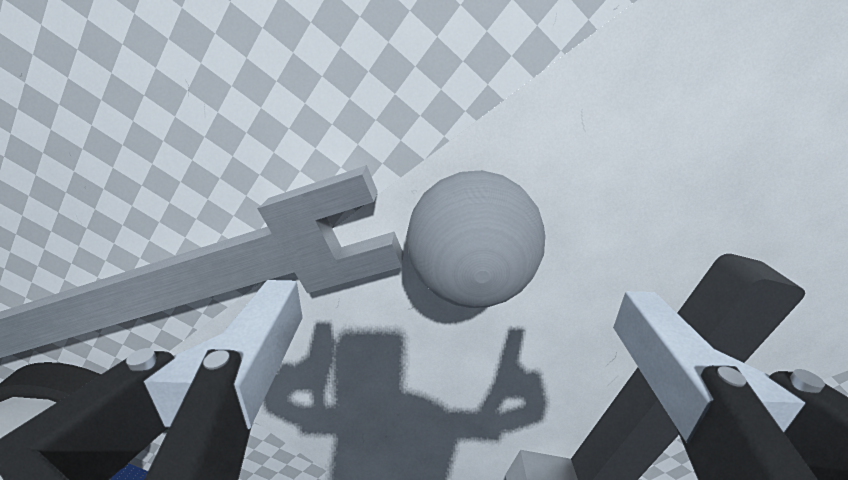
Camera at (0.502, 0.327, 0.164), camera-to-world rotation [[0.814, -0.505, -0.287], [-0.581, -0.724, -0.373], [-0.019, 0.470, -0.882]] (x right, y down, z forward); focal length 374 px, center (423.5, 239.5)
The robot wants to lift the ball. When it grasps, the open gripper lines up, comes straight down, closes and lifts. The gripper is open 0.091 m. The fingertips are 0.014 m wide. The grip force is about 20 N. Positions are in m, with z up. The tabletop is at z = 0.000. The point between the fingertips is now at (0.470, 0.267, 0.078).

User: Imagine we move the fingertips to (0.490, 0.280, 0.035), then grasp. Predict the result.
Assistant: It slips out as the fingers close.

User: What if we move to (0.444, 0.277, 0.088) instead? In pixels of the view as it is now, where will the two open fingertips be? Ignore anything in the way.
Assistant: (197, 342) and (530, 352)

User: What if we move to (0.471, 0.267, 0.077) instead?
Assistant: (303, 296) and (620, 306)
